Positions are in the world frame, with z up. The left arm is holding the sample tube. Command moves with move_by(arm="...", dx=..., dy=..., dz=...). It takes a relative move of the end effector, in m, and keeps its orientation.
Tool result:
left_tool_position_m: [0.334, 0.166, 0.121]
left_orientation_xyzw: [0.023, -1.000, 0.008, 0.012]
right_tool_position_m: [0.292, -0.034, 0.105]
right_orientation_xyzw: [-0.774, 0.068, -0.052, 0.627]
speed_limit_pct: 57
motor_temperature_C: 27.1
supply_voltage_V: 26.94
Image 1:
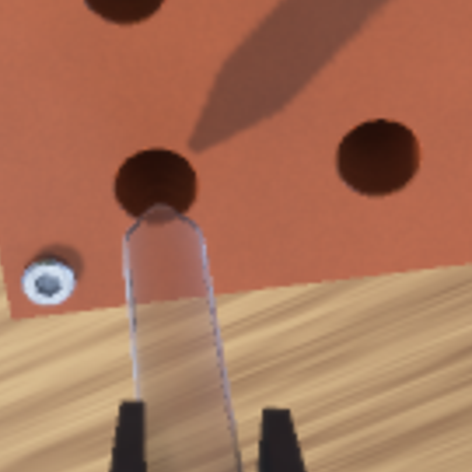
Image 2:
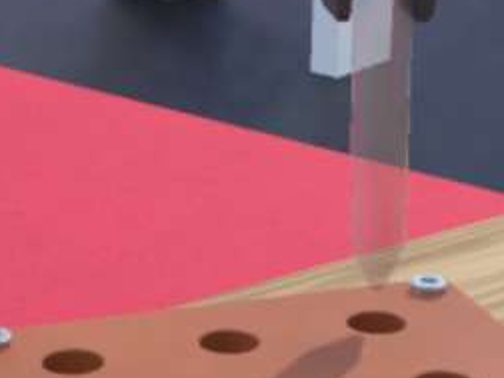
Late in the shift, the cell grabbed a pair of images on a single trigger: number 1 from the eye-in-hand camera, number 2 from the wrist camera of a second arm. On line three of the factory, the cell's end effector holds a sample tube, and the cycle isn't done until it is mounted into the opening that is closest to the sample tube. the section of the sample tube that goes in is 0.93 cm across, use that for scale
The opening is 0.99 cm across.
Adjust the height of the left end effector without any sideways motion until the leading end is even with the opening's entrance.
move_by(arm="left", dx=0.000, dy=0.000, dz=-0.006)
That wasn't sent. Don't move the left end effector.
move_by(arm="left", dx=0.000, dy=0.000, dz=0.000)
